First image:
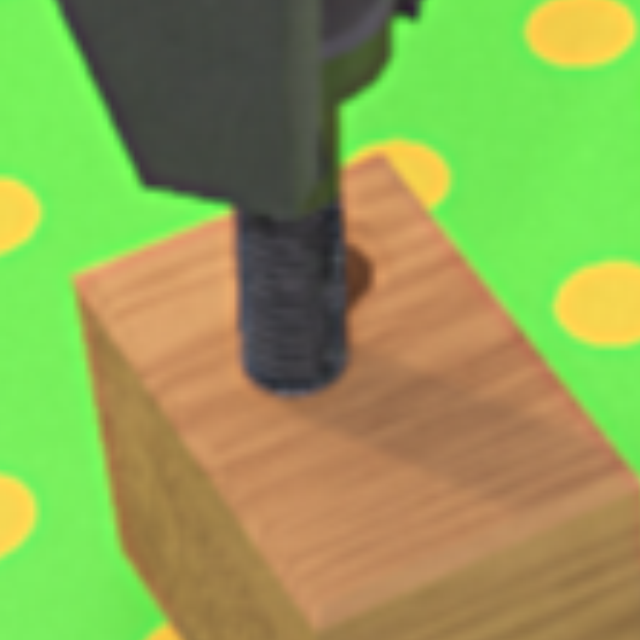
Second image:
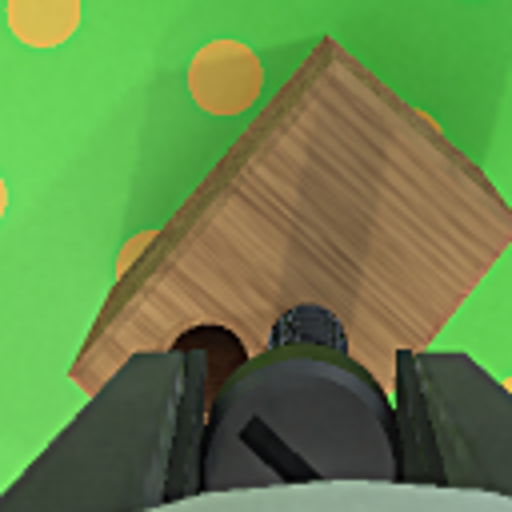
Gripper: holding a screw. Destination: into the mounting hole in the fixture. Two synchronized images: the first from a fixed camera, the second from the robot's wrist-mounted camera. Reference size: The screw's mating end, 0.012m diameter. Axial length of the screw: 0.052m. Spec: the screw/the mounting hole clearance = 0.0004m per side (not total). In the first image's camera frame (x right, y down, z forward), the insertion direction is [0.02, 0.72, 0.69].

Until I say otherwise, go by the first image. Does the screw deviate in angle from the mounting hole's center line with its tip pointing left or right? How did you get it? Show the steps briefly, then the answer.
Tip at (294, 361)
10 mm back along its center line: (291, 293)
If it were straight, that would be at (285, 293)
The difference has a component of 6.3 px right
At about 9.56 px/mm, that's 6.3 / 9.56 = 0.7 mm
Its tail end leans asin(0.7 / 10) = 4° that way, so its tip points left
Final answer: Left
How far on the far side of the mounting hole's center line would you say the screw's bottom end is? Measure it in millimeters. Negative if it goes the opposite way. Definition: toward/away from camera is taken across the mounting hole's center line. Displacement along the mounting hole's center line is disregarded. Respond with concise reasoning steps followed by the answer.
The first image: tip at (294, 361), mounting hole at (315, 264)
The second image: tip at (307, 345), mounting hole at (206, 373)
Let g be the gap along the axis, d the offset away from the first image's camera, and s the offset to the right in the first image
s ≈ -3.6 mm
In the first image it looks -9.9 mm out along the axis: 0.73 g + 0.68 d = -9.9
In the second image it looks 14.0 mm across the axis (right is positive): -0.78 d - 0.63 s = 14.0
Solving: g = 0.4 mm, d = -15.0 mm
Final answer: -15.0
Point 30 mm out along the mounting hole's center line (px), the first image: (289, 55)
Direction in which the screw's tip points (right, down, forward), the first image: [-0.05, 0.73, 0.68]
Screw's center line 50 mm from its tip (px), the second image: (300, 468)
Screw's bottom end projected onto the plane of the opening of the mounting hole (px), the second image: (307, 344)
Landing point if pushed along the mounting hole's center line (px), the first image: (294, 365)
